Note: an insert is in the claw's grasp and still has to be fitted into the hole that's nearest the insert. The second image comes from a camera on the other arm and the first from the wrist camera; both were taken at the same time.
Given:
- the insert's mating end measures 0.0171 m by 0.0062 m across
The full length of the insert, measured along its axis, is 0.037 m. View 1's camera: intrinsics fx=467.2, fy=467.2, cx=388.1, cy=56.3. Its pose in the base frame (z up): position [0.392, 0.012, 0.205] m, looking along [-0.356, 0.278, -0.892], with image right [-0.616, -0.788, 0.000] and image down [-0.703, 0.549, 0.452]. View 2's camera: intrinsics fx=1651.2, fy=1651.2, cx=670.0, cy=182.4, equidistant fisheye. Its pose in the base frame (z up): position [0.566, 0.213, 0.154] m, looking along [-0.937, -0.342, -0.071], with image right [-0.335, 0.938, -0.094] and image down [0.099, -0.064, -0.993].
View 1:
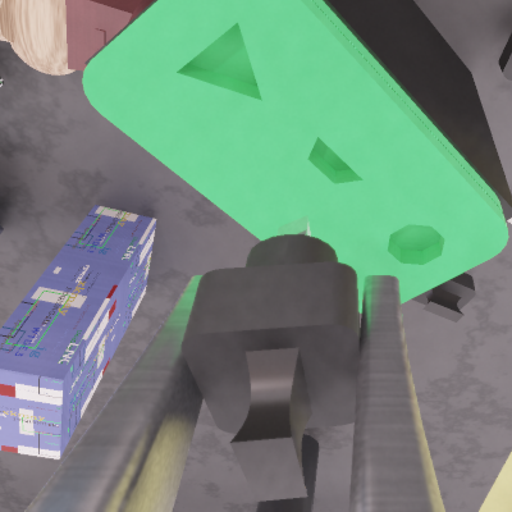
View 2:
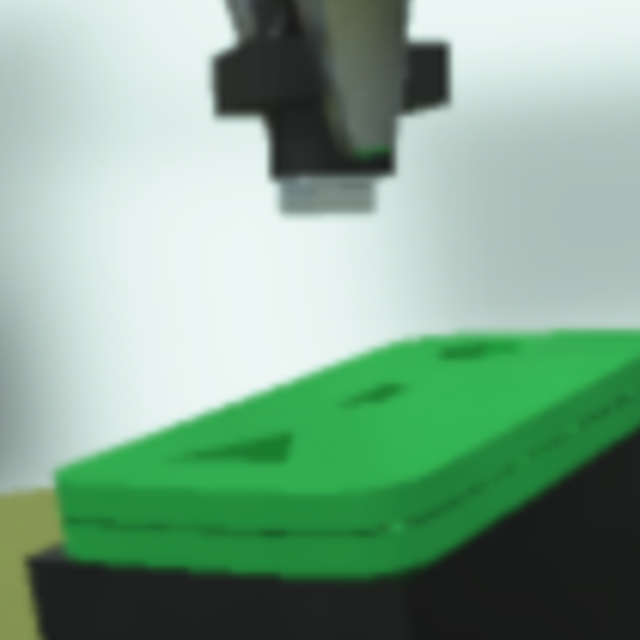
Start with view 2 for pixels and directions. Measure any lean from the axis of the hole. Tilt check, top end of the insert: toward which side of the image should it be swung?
Left

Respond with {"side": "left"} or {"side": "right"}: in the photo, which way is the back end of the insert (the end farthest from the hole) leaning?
{"side": "right"}

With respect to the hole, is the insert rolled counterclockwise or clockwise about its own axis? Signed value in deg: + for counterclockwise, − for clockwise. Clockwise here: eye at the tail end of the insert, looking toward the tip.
-38

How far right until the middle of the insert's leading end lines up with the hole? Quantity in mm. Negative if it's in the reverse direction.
3.8

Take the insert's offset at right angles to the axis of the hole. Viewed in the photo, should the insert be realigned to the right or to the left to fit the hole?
Right

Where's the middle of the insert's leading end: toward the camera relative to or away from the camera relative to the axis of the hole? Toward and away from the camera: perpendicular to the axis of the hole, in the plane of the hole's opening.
toward

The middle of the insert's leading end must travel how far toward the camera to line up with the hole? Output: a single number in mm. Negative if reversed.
-5.2

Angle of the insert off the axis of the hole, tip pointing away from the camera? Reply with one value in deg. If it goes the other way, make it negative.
-6

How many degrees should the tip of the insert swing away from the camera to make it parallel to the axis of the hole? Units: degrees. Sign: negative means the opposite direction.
6
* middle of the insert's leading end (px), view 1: [296, 241]
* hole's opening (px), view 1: [331, 165]
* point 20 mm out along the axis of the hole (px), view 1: [321, 222]
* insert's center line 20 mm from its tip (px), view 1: [286, 342]
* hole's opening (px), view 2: [379, 394]
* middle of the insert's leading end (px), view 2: [334, 215]
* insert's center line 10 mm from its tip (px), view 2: [332, 152]
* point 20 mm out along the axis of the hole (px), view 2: [364, 273]
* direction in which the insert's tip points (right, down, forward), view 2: [0.05, 1.00, -0.04]
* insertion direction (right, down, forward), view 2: [0.09, 0.99, 0.07]
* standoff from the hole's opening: 30.4 mm
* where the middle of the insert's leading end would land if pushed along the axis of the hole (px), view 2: [356, 402]
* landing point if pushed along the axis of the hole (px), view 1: [316, 149]
